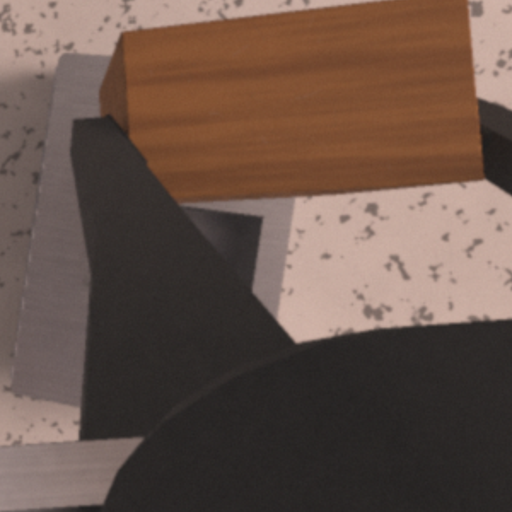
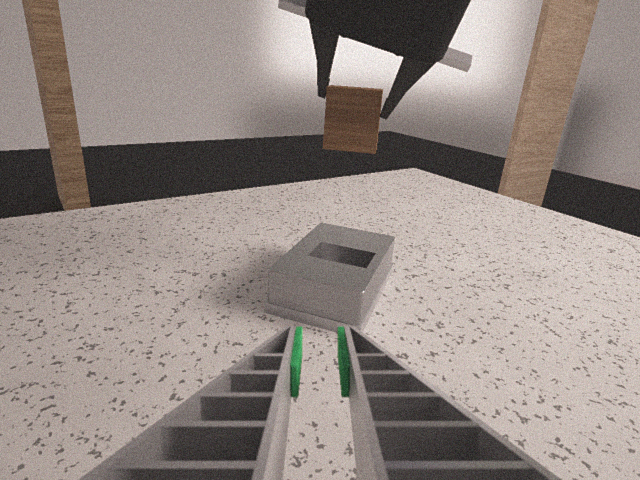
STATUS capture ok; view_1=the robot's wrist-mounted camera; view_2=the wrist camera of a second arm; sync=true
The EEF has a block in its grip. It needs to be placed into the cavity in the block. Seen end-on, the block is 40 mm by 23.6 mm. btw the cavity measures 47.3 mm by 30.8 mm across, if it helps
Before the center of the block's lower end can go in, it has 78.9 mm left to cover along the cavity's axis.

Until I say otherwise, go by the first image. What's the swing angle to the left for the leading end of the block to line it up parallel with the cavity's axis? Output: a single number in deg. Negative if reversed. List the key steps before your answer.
Leading end at (211, 141)
30 mm back along its center line: (257, 118)
If it were straight, that would be at (257, 118)
The difference has a component of 0.0 px to the left
At about 7.41 px/mm, that's 0.0 / 7.41 = 0.0 mm
Its tail end leans asin(0.0 / 30) = 0° that way
Final answer: 0
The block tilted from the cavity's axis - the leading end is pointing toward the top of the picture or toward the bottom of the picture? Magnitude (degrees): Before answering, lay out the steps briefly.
Leading end at (211, 141)
30 mm back along its center line: (257, 118)
If it were straight, that would be at (257, 118)
The difference has a component of 0.0 px toward the bottom of the picture
At about 6.59 px/mm, that's 0.0 / 6.59 = 0.0 mm
Its tail end leans asin(0.0 / 30) = 0° that way
Final answer: 0 deg
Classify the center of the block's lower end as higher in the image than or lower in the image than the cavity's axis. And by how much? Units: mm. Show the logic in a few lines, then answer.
Leading end at (211, 141), cavity at (169, 255)
Gap along the axis ≈ 78.9 mm
Pushed straight in, it lands at (151, 171)
Its miss has a component of 84.0 px toward the top of the picture
Scale that way ≈ 3.27 px/mm
Offset = 84.0 / 3.27 = 25.7 mm
Final answer: higher, 25.7 mm
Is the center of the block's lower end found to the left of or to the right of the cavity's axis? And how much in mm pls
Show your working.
Leading end at (211, 141), cavity at (169, 255)
Gap along the axis ≈ 78.9 mm
Pushed straight in, it lands at (151, 171)
Its miss has a component of 16.7 px to the left
Scale that way ≈ 3.54 px/mm
Offset = 16.7 / 3.54 = 4.7 mm
Final answer: left, 4.7 mm
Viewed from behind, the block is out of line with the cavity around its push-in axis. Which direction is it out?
Counterclockwise
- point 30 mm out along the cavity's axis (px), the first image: (189, 260)
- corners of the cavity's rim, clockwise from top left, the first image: (95, 194), (263, 216), (247, 319), (81, 291)
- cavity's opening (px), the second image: (342, 254)
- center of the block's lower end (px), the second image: (350, 148)
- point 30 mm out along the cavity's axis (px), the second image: (345, 219)
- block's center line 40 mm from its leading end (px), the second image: (355, 94)
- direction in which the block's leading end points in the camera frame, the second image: [-0.06, 0.92, 0.39]
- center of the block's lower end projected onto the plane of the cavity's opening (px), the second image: (341, 241)
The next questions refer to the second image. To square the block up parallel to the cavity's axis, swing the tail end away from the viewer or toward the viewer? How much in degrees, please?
0 deg
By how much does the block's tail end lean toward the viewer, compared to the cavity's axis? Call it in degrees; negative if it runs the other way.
0
